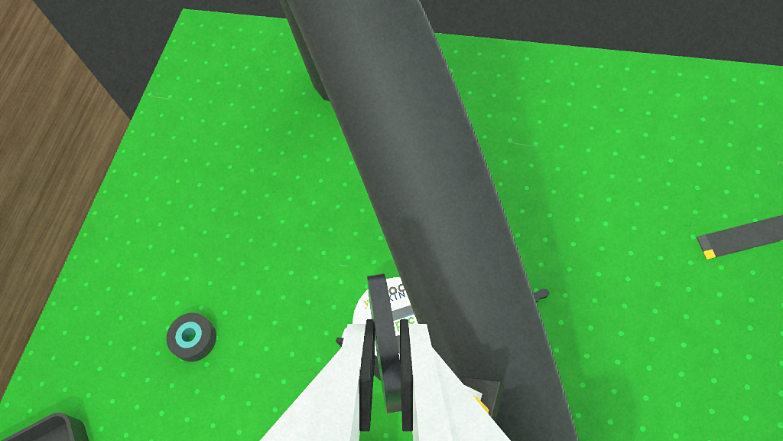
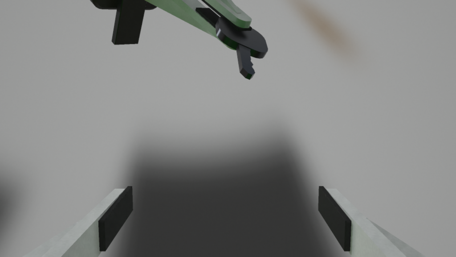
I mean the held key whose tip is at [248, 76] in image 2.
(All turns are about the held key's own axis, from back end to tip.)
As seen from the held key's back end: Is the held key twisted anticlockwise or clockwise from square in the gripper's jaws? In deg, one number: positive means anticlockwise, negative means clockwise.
+9.0
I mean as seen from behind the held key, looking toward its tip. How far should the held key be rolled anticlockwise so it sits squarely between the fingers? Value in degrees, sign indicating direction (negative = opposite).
-9.0
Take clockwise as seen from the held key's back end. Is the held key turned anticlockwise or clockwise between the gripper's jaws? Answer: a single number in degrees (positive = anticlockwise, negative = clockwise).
+9.0
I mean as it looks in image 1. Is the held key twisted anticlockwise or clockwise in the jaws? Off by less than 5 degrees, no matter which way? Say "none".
Anticlockwise
